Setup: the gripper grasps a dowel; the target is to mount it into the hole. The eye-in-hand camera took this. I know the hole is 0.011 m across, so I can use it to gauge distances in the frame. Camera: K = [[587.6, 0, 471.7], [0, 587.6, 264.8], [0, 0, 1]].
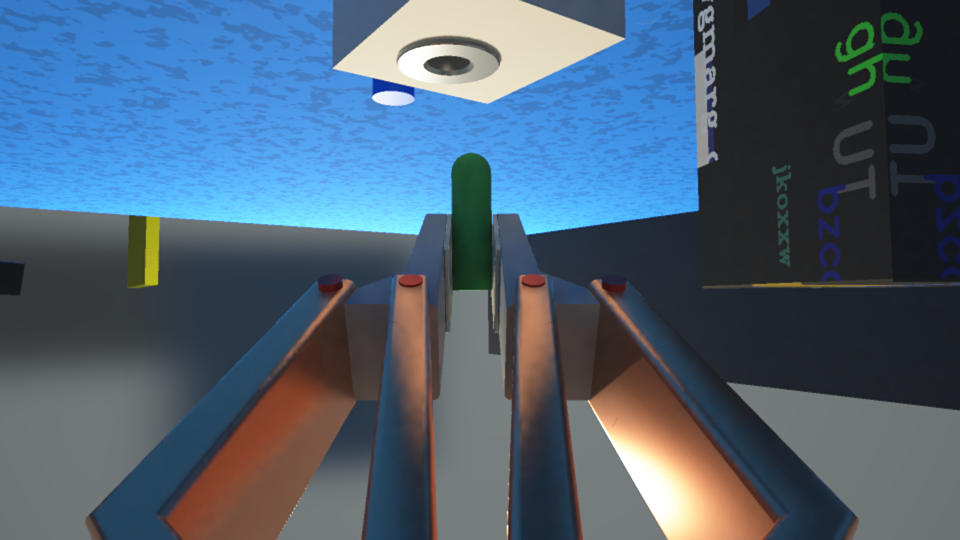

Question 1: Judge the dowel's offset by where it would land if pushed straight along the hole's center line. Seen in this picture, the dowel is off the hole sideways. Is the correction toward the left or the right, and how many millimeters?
Toward the left, 5.6 mm
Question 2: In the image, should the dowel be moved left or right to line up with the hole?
Left
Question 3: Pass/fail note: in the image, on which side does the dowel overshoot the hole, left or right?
Right
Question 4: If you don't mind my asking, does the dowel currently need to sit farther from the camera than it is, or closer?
closer
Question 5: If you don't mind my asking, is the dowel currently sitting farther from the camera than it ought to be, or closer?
farther
